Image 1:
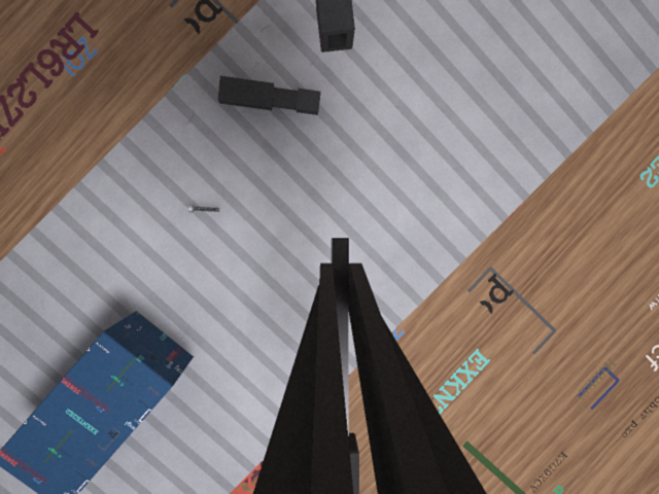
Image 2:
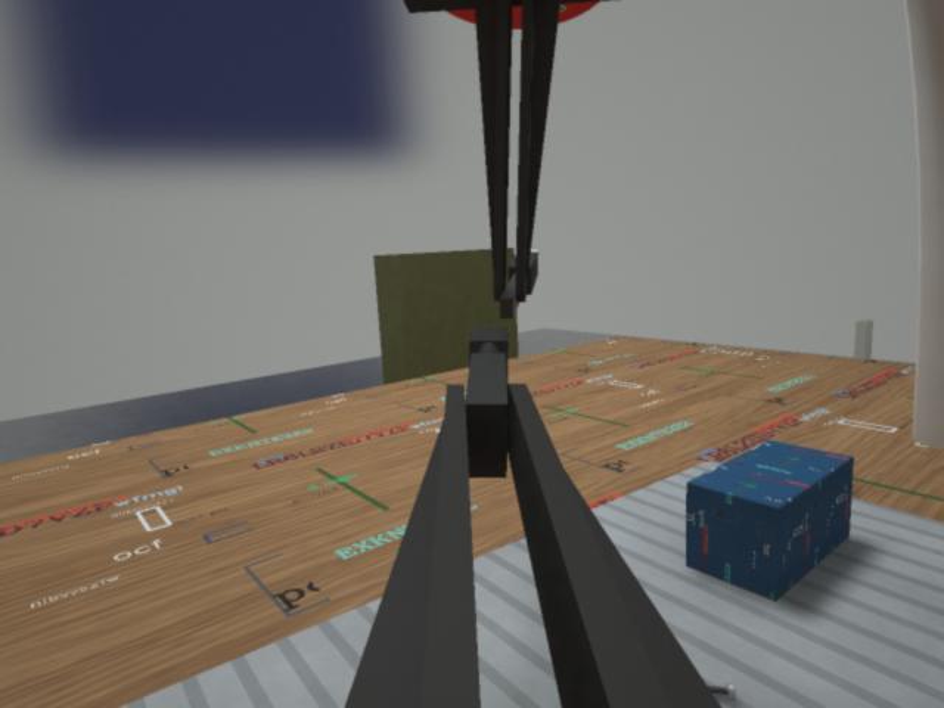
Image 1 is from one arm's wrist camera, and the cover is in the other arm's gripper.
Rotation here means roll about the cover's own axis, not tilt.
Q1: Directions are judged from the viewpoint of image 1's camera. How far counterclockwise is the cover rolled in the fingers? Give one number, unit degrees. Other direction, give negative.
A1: 0

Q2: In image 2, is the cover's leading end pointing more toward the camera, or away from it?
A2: Away
